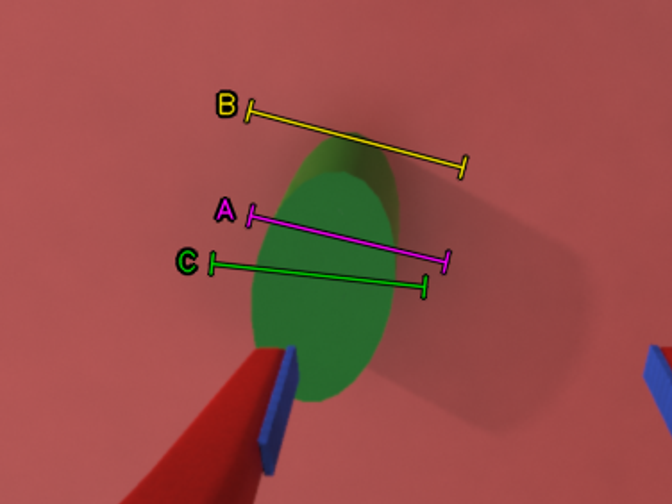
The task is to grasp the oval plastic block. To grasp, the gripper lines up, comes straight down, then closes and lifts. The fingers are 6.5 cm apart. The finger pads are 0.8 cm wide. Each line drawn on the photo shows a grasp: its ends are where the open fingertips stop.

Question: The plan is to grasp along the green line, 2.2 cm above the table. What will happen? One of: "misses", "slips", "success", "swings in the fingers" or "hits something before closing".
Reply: success
